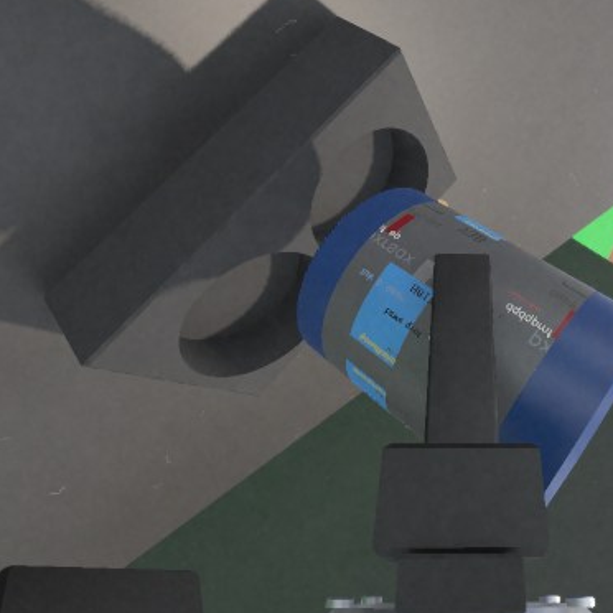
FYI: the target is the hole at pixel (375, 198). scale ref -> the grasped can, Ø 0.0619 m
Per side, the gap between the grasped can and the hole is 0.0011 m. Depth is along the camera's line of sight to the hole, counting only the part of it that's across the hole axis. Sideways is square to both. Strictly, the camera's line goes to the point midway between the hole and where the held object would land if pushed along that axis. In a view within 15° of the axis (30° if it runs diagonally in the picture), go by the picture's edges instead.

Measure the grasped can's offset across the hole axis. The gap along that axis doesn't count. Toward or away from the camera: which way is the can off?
Toward the camera
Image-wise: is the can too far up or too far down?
Too far down
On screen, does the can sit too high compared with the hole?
No
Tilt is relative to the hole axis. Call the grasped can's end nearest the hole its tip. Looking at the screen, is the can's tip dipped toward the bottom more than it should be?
Yes
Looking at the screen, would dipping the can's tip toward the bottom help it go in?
No
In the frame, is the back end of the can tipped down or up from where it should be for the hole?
up
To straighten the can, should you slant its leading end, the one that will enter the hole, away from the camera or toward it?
away
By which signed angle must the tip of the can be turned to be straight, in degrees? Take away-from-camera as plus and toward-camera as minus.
+3°
